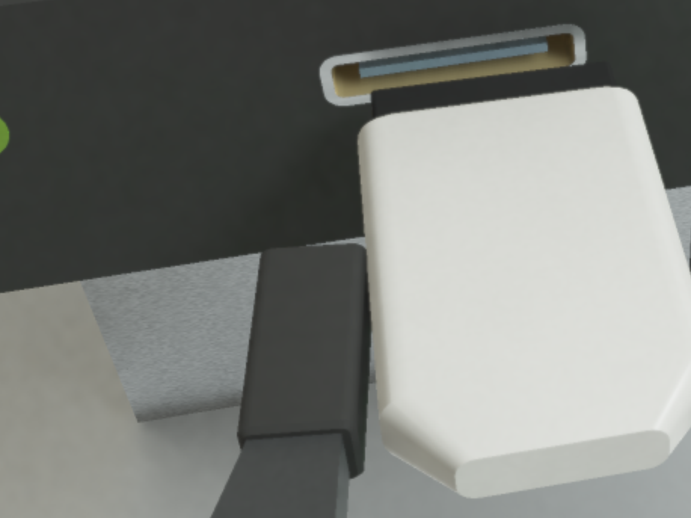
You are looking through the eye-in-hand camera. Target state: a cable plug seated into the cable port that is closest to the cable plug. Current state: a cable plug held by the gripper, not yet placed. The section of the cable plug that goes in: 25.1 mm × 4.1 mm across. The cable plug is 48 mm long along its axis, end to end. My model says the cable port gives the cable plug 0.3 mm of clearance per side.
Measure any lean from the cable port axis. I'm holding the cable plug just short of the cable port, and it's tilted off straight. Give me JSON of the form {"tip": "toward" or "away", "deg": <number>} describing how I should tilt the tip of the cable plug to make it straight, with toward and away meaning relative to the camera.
{"tip": "toward", "deg": 3}

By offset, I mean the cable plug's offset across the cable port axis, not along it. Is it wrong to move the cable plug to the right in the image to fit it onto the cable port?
Yes

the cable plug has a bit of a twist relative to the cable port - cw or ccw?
cw

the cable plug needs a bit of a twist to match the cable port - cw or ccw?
ccw

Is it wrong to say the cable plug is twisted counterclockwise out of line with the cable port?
Yes
